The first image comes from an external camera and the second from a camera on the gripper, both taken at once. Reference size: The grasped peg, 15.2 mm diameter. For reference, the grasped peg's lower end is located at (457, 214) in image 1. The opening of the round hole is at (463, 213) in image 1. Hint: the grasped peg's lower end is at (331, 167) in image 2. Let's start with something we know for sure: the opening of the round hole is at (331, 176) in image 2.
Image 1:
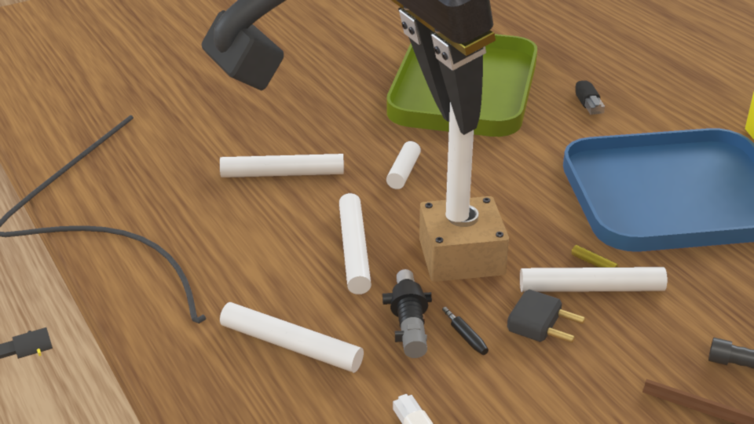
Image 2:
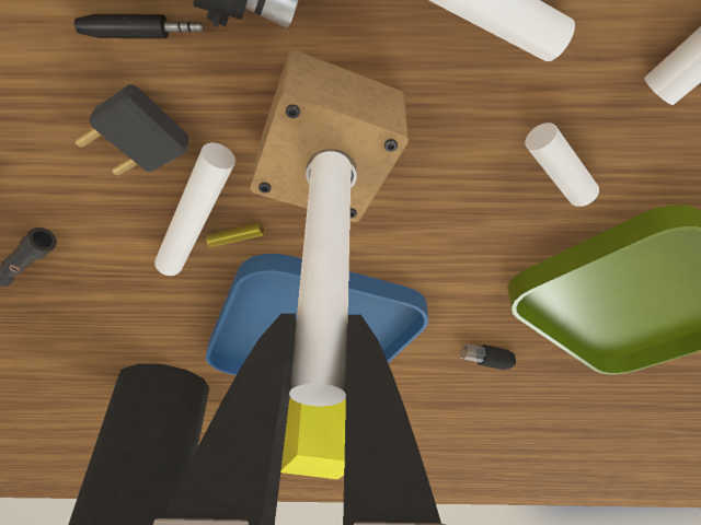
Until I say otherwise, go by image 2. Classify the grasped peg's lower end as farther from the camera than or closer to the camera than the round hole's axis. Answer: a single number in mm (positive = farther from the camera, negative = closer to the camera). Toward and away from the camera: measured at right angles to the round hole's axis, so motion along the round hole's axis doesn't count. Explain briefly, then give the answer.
Image 2: tip at (331, 167), round hole at (331, 176)
Image 1: tip at (457, 214), round hole at (463, 213)
Let g be the gap along the axis, d the offset away from image 2's camera, and s the offset to the right in image 2
s ≈ -0.2 mm
In image 2 it looks -3.4 mm out along the axis: 0.67 g + 0.74 d = -3.4
In image 1 it looks -3.9 mm across the axis (right is positive): 0.85 d - 0.52 s = -3.9
Solving: g = 0.1 mm, d = -4.7 mm
Final answer: -4.7
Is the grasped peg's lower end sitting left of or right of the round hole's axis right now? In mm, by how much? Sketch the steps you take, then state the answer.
Tip at (331, 167), round hole at (331, 176)
Gap along the axis ≈ 0.1 mm
Pushed straight in, it lands at (331, 166)
Its miss has a component of 0.6 px left
Scale that way ≈ 2.57 px/mm
Offset = 0.6 / 2.57 = 0.2 mm
Final answer: 0.2 mm left
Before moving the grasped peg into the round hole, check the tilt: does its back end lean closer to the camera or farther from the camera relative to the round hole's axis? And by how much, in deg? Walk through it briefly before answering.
Tip at (331, 167)
50 mm back along its center line: (325, 270)
If it were straight, that would be at (325, 270)
The difference has a component of 0.0 px farther from the camera
At about 1.87 px/mm, that's 0.0 / 1.87 = 0.0 mm
Its back end leans asin(0.0 / 50) = 0° that way
Final answer: 0°
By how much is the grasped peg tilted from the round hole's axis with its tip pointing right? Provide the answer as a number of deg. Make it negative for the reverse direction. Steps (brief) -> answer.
Tip at (331, 167)
50 mm back along its center line: (325, 270)
If it were straight, that would be at (325, 270)
The difference has a component of 0.0 px left
At about 3.11 px/mm, that's 0.0 / 3.11 = 0.0 mm
Its back end leans asin(0.0 / 50) = 0° that way
Final answer: 0
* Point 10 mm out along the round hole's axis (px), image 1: (464, 200)
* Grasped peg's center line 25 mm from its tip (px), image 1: (458, 183)
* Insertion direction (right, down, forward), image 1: [0.01, 0.81, 0.59]
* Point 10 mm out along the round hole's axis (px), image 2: (330, 193)
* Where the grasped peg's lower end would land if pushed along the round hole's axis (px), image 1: (457, 215)
